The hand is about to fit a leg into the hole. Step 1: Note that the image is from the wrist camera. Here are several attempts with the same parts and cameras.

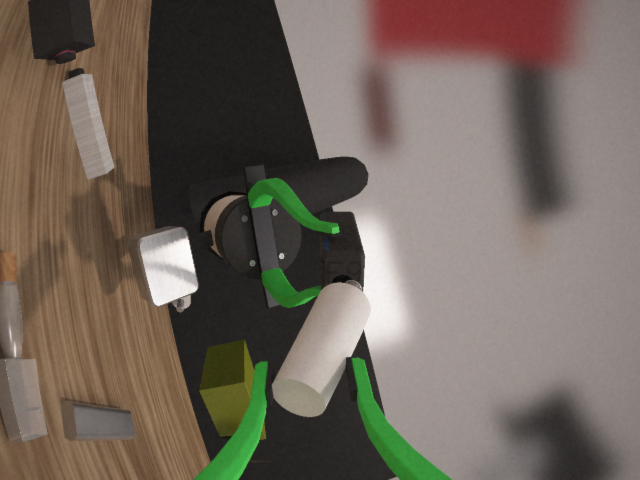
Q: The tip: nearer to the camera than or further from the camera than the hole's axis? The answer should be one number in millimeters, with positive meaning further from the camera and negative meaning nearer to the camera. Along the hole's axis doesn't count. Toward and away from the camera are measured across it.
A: -3.1

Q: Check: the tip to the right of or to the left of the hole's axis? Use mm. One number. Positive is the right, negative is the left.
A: 4.3
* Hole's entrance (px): (342, 284)
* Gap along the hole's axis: 8.6 mm

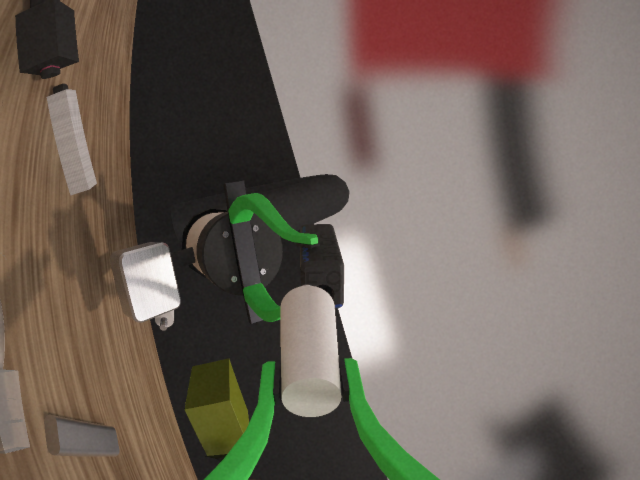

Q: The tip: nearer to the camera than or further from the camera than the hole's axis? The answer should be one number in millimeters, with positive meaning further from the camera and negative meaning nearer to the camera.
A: -4.5

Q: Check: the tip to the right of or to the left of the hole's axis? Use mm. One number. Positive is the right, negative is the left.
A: -6.7
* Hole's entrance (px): (322, 294)
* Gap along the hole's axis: 4.7 mm

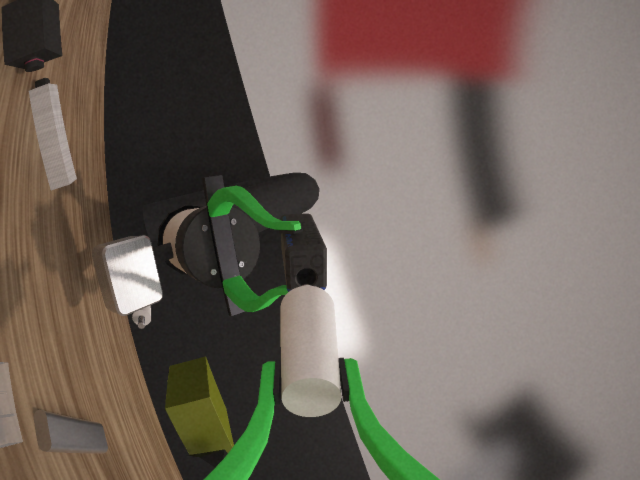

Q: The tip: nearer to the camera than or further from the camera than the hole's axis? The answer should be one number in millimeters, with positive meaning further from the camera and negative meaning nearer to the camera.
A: -0.6

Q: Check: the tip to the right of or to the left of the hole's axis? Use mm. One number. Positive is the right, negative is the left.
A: -1.4
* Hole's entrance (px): (306, 278)
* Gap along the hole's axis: 13.9 mm

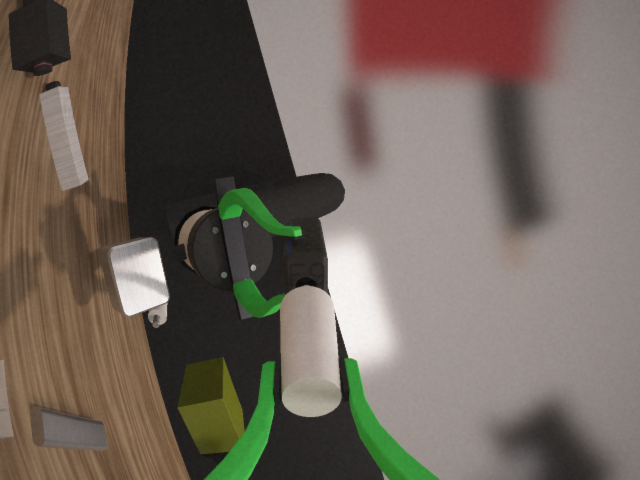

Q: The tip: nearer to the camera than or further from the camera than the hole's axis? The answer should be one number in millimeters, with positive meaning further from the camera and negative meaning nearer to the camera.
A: 0.1

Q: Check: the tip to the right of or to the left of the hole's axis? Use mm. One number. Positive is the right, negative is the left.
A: 0.2
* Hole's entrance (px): (305, 287)
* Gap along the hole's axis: 4.9 mm

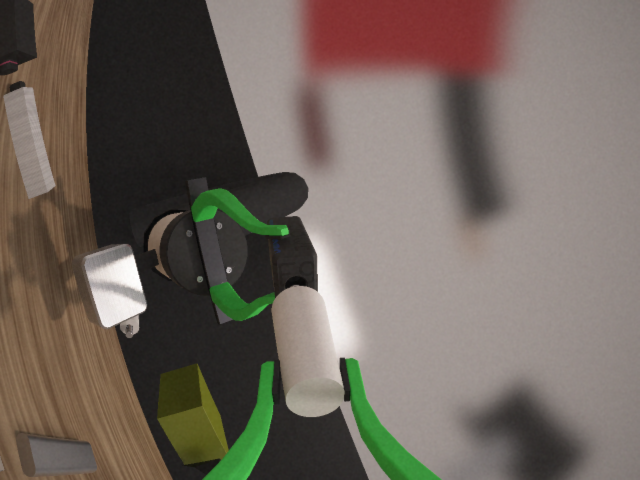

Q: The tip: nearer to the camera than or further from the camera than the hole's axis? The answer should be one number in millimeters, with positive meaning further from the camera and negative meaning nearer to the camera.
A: 1.3

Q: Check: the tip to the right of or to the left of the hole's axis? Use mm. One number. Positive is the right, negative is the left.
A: -0.8
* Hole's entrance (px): (296, 286)
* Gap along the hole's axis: 2.9 mm

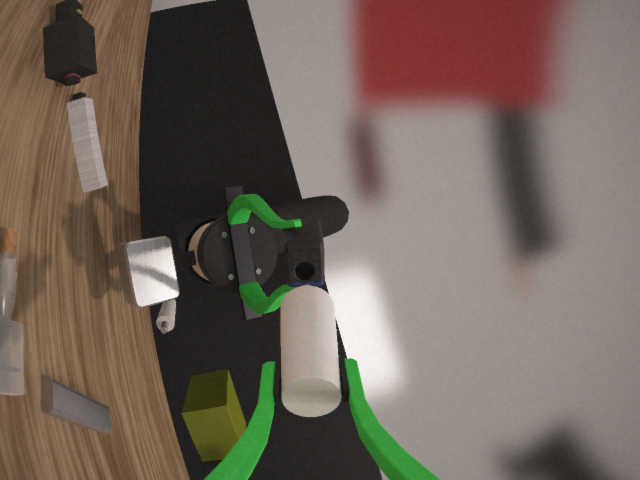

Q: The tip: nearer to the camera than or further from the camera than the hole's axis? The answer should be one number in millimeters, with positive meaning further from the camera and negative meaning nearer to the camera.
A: 0.8

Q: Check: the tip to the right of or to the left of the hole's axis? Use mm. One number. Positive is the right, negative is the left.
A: 1.2
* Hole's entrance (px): (304, 271)
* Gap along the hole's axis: 22.8 mm

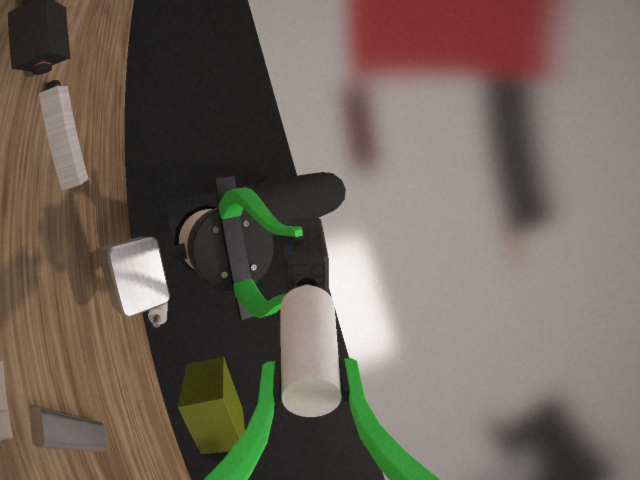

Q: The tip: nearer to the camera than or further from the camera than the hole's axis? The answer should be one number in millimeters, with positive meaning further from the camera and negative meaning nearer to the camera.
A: 0.0

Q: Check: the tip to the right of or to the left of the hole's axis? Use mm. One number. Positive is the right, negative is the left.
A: 0.0
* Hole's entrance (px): (306, 287)
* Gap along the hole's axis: 3.8 mm

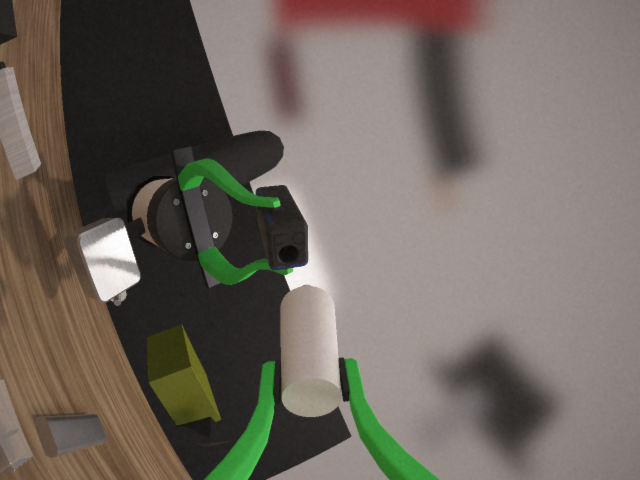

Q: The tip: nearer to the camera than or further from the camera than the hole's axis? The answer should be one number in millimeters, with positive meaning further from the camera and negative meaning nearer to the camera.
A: 6.9

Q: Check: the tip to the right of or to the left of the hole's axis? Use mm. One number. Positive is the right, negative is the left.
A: 1.6
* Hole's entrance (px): (288, 254)
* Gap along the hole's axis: 22.0 mm
